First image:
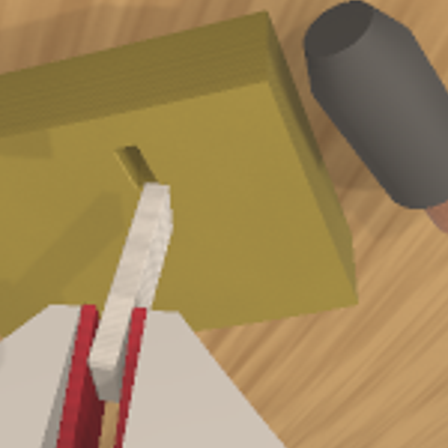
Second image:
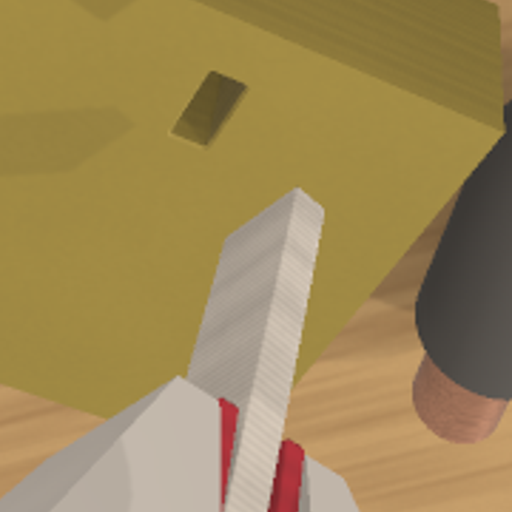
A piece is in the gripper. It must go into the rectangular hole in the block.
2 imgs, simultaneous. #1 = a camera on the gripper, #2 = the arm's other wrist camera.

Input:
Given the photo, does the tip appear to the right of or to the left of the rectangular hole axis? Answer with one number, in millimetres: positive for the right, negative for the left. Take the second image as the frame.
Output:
6.9

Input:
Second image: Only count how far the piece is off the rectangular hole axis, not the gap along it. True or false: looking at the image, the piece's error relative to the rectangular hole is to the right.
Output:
True

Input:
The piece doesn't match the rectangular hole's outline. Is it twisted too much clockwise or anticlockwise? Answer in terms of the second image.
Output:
clockwise

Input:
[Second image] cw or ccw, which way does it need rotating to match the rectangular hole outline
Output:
ccw

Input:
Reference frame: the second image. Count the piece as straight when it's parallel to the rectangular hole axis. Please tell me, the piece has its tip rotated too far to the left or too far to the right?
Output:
Too far to the right.

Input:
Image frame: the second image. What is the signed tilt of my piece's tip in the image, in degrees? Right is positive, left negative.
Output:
4°

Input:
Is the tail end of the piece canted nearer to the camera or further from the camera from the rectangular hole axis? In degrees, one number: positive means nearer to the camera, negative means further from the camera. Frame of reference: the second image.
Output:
6

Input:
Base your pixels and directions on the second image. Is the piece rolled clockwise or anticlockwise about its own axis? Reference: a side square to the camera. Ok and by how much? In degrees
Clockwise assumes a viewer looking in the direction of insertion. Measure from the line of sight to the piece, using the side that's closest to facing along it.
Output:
34 deg clockwise

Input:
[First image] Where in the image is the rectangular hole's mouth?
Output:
(136,168)

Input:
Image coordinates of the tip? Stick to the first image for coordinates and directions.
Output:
(159,203)

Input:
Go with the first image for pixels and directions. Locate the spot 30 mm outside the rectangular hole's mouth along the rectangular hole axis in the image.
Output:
(106,349)

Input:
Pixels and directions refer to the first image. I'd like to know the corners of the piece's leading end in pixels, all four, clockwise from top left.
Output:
(147,181), (167,184), (171,224), (152,221)

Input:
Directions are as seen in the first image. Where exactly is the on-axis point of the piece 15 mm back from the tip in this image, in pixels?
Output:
(132,295)

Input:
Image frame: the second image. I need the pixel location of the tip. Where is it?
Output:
(275,220)

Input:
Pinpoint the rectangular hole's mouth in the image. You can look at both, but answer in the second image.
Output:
(207,111)

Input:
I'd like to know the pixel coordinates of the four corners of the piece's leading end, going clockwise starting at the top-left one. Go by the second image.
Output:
(229,234), (298,185), (322,206), (253,254)

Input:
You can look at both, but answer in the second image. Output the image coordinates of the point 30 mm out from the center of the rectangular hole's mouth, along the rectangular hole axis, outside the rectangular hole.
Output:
(125,466)

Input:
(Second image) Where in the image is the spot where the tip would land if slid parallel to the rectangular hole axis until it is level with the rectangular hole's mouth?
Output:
(292,114)

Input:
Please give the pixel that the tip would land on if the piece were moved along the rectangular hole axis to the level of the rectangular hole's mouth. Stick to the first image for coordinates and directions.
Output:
(168,144)

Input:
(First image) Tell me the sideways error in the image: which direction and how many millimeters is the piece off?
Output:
Right, 3.8 mm

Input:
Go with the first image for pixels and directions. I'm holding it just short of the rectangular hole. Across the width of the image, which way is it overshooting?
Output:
To the right.
